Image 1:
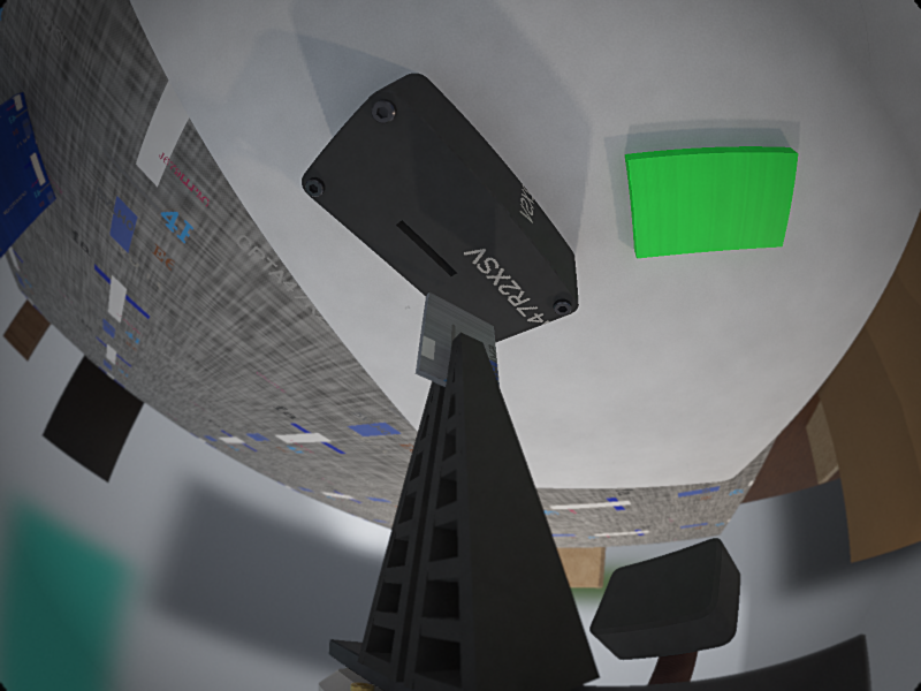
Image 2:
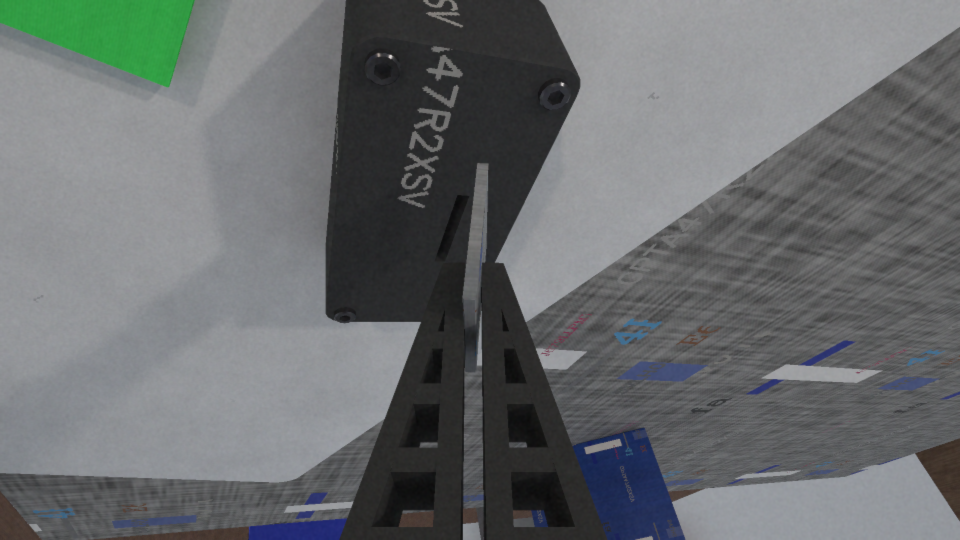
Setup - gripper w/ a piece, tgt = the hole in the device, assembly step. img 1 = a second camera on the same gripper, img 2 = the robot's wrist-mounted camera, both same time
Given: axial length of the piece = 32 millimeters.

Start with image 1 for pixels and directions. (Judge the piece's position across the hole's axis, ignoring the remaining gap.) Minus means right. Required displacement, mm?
16 mm

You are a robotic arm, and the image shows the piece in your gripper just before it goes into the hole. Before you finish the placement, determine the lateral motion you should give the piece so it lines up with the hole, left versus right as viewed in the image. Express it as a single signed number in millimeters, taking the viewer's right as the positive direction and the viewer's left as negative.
-16 mm

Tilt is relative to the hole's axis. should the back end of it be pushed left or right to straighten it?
left

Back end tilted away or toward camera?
toward

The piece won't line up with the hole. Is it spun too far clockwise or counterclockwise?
It's spun 16° too far counterclockwise.

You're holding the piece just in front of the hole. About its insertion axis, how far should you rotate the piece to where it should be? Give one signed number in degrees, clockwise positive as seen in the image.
+16°

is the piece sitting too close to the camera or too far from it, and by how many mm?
too far from the camera, 11 mm

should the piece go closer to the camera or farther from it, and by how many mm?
closer to the camera, 11 mm
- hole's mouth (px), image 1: (427, 249)
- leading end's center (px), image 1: (460, 311)
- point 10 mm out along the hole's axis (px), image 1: (419, 270)
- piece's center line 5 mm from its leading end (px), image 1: (460, 321)
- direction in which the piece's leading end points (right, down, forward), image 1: [0.00, -0.68, 0.74]
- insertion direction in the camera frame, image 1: [0.18, -0.78, 0.60]
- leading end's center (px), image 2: (482, 208)
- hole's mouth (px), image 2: (450, 230)
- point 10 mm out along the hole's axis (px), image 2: (456, 262)
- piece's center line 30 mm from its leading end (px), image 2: (470, 329)
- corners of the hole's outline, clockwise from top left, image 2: (457, 194), (469, 195), (444, 261), (434, 261)
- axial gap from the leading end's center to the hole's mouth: 1.0 cm
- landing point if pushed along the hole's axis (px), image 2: (474, 173)
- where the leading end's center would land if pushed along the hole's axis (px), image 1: (466, 288)
